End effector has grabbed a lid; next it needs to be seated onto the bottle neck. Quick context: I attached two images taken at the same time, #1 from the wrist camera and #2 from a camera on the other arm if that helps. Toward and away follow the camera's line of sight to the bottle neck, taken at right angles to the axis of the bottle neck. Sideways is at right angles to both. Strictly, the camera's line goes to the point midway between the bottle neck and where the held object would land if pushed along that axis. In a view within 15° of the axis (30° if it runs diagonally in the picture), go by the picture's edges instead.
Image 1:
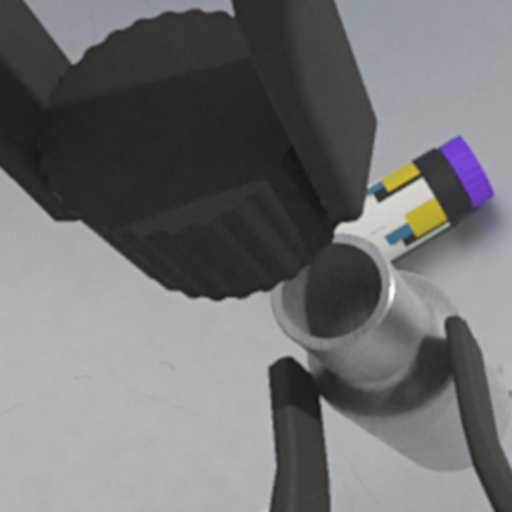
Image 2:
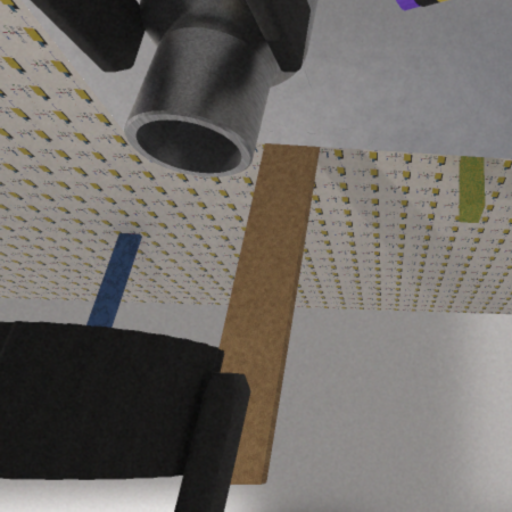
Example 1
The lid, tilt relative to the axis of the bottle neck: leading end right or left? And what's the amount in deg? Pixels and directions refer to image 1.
left, 4°

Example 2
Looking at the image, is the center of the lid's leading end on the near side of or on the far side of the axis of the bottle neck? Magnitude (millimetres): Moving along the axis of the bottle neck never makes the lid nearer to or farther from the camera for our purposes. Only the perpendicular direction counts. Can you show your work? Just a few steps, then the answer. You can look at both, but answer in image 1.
Image 1: leading end at [236, 196], bottle neck at [331, 289]
Image 2: leading end at [114, 342], bottle neck at [190, 148]
Let g be the gap along the axis, d the offset away from image 1's camera, and s the offset to the right in image 1
s ≈ -0.3 mm
In image 1 it looks 13.3 mm out along the axis: 0.52 g + 0.86 d = 13.3
In image 2 it looks 24.2 mm out along the axis: 0.87 g + 0.22 d + 0.44 s = 24.2
Solving: g = 28.4 mm, d = -1.7 mm
=> near side, 1.7 mm

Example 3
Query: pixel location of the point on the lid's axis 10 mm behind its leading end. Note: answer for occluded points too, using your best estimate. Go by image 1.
[187, 136]

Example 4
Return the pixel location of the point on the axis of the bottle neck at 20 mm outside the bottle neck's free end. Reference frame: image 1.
[265, 222]

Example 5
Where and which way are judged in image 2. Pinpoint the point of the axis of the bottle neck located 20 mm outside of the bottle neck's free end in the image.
[148, 278]

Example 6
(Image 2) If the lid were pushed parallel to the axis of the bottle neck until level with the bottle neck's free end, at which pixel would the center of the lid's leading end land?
[181, 142]

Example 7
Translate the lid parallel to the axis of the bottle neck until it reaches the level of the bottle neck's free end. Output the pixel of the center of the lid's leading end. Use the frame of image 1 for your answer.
[337, 298]

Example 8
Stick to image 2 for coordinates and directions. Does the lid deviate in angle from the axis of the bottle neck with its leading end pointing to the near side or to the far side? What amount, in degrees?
near side, 4°

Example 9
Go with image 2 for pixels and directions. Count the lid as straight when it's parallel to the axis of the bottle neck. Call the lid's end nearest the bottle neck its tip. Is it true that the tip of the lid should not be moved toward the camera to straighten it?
Yes

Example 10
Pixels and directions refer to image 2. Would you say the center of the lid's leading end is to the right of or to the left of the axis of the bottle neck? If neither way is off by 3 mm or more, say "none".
none

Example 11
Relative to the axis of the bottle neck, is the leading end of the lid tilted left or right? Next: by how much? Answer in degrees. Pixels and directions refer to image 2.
0°
